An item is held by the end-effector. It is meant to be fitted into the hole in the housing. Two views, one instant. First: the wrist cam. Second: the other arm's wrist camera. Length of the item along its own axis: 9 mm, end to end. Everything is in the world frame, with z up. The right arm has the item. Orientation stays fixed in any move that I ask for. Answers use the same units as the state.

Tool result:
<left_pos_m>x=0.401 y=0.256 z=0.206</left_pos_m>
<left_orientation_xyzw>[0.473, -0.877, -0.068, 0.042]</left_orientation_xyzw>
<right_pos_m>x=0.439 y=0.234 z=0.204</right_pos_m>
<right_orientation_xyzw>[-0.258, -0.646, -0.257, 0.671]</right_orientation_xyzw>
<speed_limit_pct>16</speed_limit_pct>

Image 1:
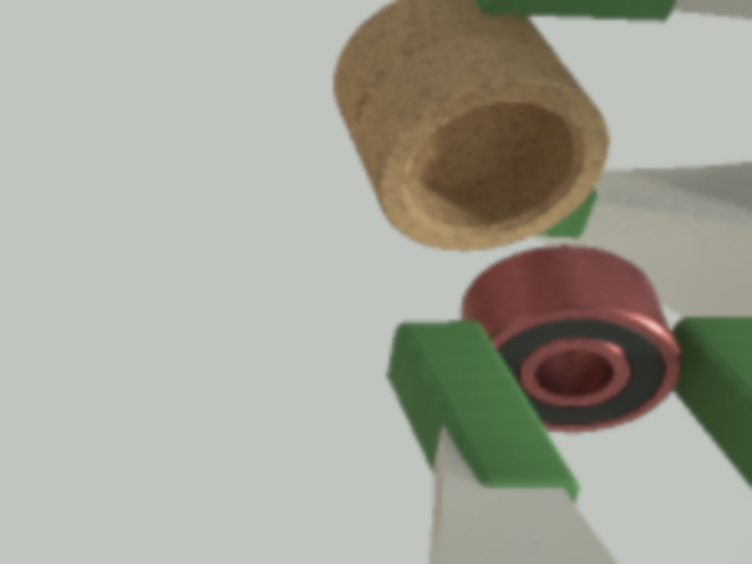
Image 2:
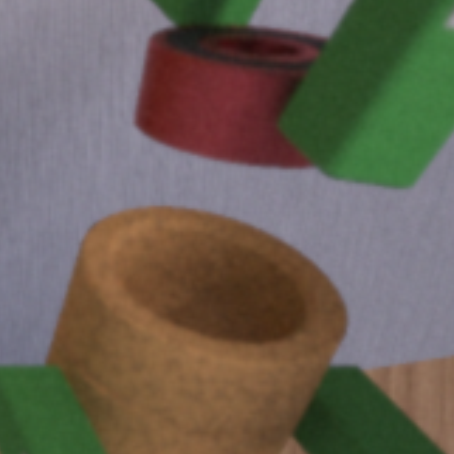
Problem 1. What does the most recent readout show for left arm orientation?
[0.473, -0.877, -0.068, 0.042]

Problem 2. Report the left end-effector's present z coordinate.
0.206 m
